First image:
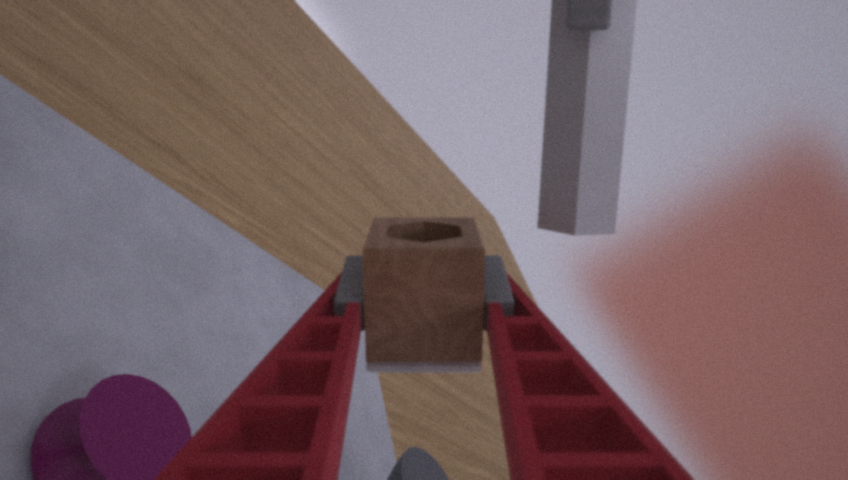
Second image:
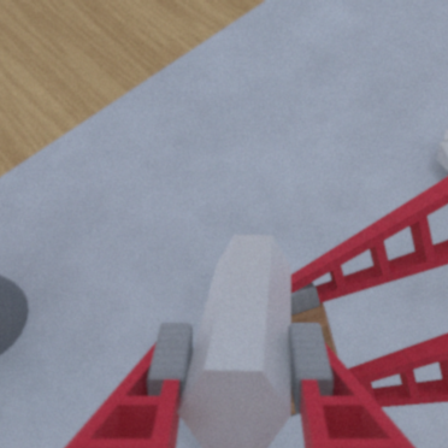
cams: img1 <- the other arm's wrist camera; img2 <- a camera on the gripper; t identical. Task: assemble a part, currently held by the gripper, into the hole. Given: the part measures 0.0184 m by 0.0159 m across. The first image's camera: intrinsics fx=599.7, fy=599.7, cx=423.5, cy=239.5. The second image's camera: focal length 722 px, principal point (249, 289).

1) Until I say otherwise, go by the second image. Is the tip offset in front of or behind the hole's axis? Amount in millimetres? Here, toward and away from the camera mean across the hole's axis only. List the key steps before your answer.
The second image: tip at (253, 265), hole at (288, 376)
The first image: tip at (576, 226), hole at (424, 231)
Let g be the gap along the axis, d the offset away from the second image's camera, and s the offset to the right in the second image
s ≈ -7.8 mm
In the second image it looks -27.8 mm out along the axis: 0.5 g + 0.87 d + 0.04 s = -27.8
In the first image it looks 0.9 mm out along the axis: 0.97 g + 0.06 d - 0.24 s = 0.9
Solving: g = 1.0 mm, d = -32.2 mm
Answer: in front, 32.2 mm
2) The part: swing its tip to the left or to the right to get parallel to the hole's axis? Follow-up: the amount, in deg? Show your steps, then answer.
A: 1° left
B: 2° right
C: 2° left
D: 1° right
Tip at (253, 265)
50 mm back along its center line: (240, 361)
If it were straight, that would be at (252, 363)
The difference has a component of 11.4 px to the left
At about 5.42 px/mm, that's 11.4 / 5.42 = 2.1 mm
Its rear end leans asin(2.1 / 50) = 2° that way, so its tip points to the right
Answer: C
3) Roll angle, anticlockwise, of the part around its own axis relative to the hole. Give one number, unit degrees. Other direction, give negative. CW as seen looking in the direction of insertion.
-16
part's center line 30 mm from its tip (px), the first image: (587, 84)
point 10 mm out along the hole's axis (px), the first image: (424, 185)
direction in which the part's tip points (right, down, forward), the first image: [-0.02, 0.97, 0.23]
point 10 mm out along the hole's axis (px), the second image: (290, 395)
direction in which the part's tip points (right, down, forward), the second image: [0.05, -0.38, 0.92]
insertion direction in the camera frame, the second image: [0.01, -0.39, 0.92]
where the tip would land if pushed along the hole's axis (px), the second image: (253, 264)
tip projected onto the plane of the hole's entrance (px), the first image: (576, 230)
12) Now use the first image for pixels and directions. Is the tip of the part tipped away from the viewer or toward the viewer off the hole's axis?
toward
